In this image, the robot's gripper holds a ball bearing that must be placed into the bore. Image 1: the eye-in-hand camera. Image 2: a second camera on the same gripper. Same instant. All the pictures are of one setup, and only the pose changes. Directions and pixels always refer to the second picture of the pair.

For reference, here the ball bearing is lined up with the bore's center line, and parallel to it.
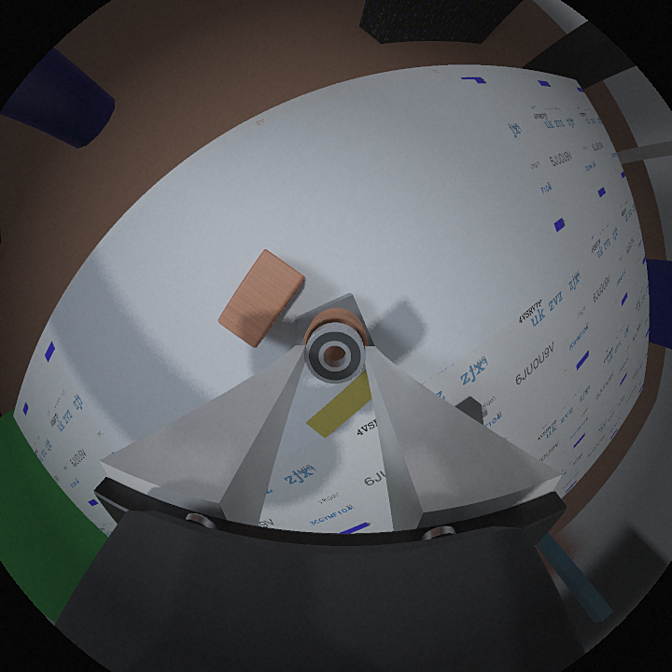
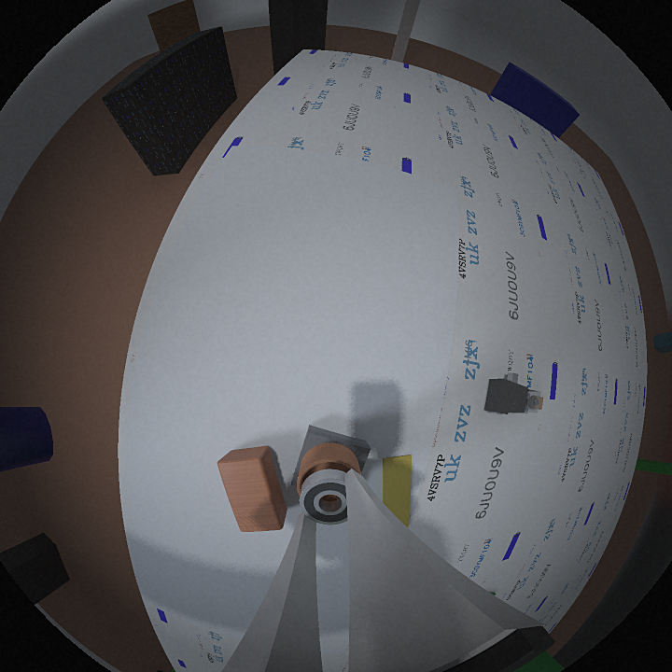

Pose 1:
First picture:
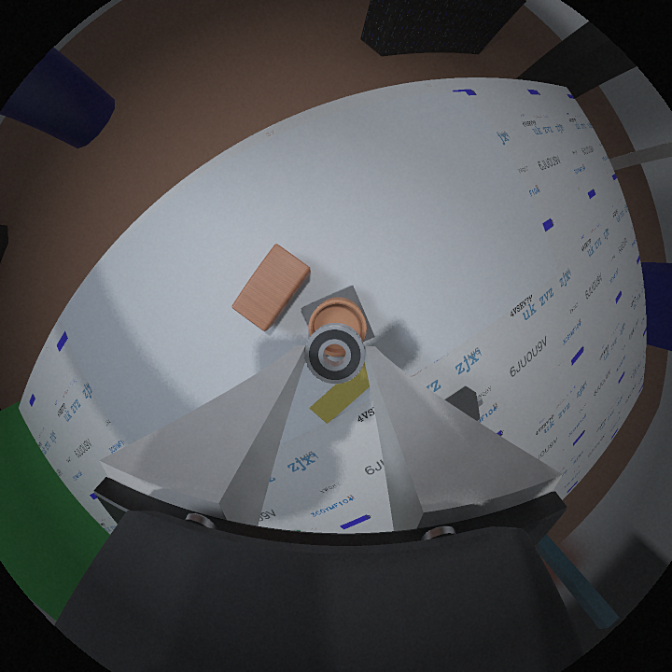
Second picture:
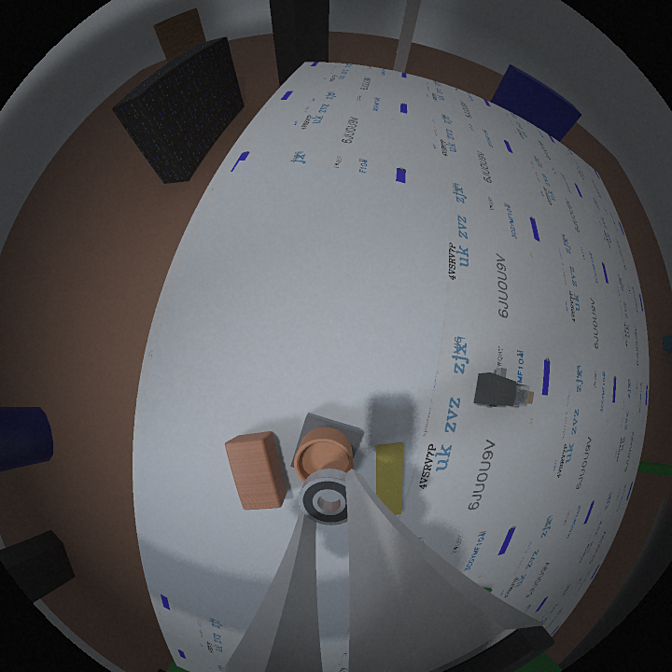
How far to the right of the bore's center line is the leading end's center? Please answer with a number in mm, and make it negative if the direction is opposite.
5.7
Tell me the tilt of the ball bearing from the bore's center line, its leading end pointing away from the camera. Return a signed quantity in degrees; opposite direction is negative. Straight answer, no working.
1.4
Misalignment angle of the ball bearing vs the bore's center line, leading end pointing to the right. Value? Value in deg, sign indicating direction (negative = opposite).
3.4
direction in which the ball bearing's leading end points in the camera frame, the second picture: [0.07, 0.08, 0.99]
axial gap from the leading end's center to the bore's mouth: 25.5 mm

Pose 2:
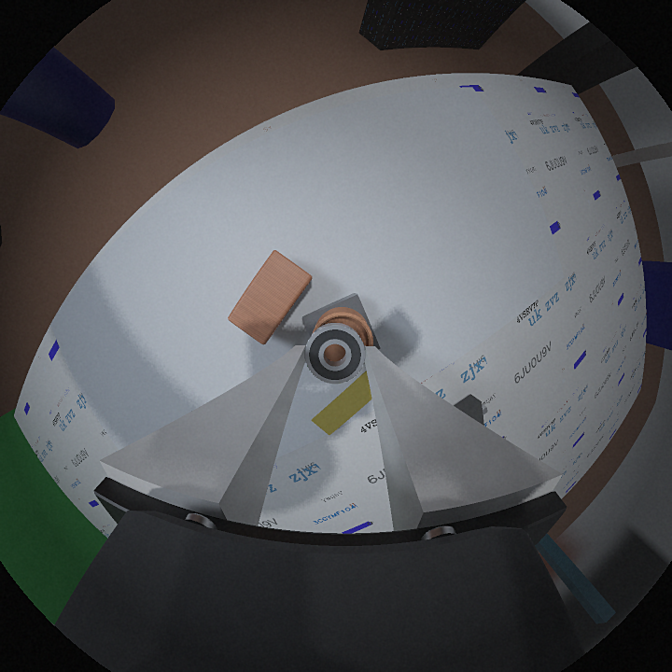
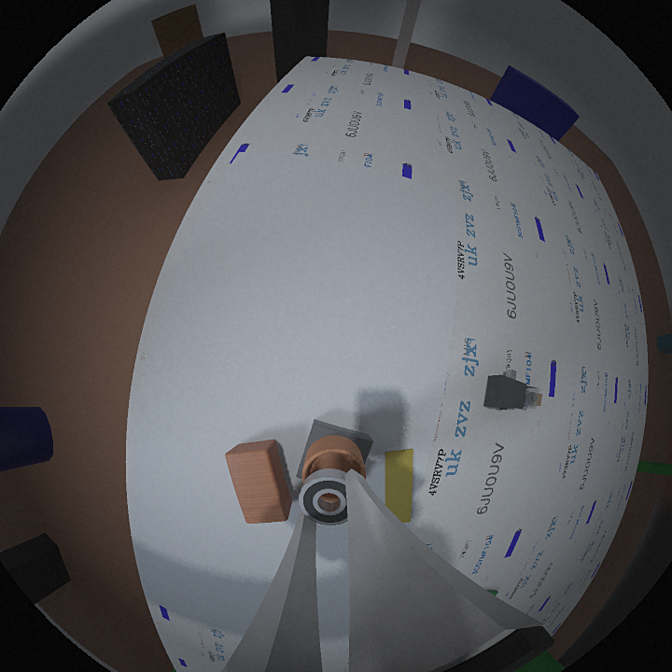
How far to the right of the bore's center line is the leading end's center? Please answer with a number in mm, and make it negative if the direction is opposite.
-2.2
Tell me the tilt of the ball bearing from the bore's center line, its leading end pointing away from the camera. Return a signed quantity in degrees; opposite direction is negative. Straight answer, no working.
4.0
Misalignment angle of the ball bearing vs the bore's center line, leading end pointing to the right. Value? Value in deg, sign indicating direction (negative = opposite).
3.0
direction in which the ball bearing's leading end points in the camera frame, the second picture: [0.04, 0.12, 0.99]
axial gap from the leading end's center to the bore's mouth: 13.0 mm

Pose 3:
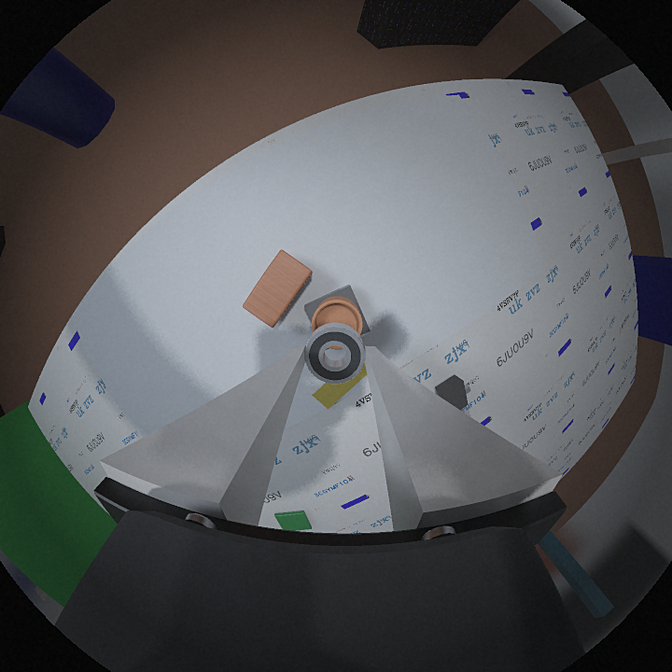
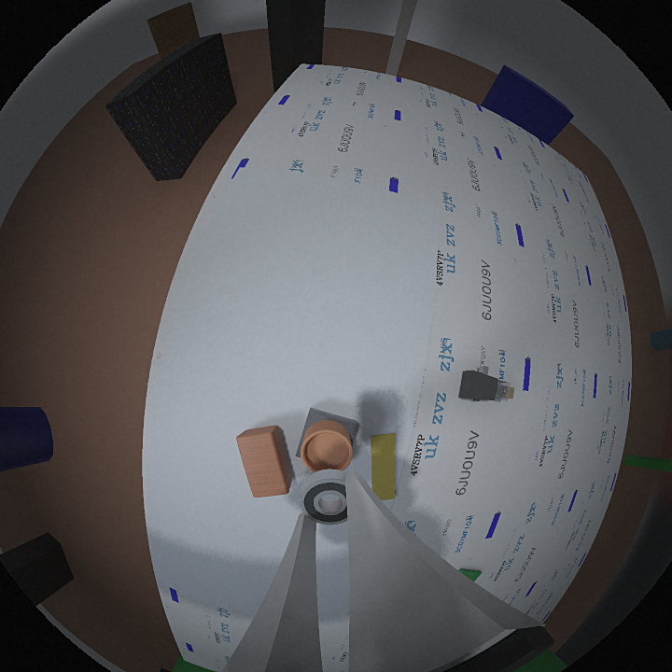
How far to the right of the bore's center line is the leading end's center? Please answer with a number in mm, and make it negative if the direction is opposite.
2.1
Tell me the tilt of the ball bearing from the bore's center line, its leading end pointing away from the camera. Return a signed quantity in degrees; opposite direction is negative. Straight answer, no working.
0.0
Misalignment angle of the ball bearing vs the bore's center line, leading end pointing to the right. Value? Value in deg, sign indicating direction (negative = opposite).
0.0
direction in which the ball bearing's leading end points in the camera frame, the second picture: [-0.03, 0.03, 1.00]
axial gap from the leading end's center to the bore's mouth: 49.4 mm
